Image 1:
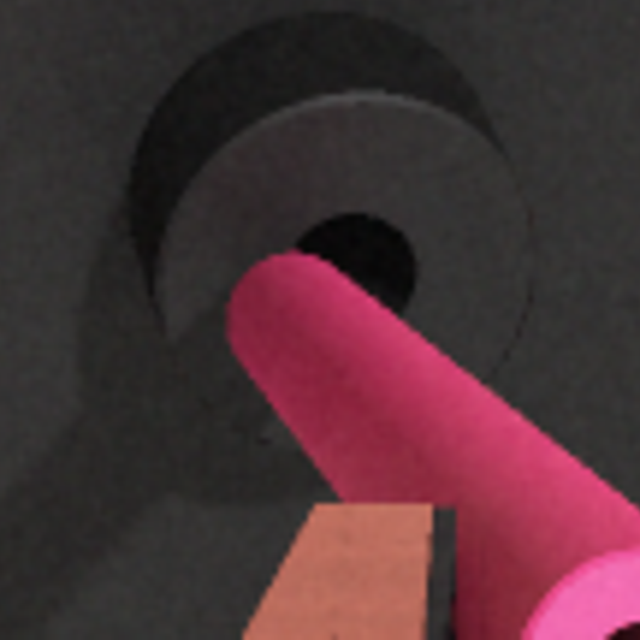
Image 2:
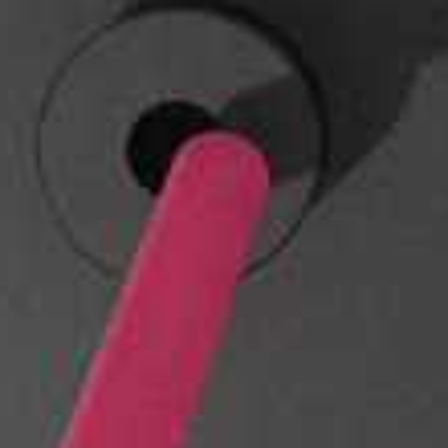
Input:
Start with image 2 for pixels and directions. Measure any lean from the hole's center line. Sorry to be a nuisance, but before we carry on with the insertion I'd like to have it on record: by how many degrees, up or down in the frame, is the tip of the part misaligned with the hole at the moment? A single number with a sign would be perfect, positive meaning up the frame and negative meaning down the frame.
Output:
+21°
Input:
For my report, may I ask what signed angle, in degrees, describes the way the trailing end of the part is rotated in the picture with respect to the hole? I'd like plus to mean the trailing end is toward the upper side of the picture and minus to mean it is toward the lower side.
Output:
-21°
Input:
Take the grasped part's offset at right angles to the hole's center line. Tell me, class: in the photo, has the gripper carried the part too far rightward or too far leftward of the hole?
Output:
It has carried it too far rightward.
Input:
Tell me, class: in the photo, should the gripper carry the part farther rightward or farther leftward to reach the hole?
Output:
It should carry it farther leftward.
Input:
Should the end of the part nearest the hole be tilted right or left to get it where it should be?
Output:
left
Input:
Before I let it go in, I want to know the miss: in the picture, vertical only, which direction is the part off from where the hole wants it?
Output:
Down
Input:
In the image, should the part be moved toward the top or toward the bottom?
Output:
Top
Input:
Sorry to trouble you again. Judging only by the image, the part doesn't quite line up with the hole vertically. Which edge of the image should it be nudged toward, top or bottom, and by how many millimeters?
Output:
Top, 1.3 mm
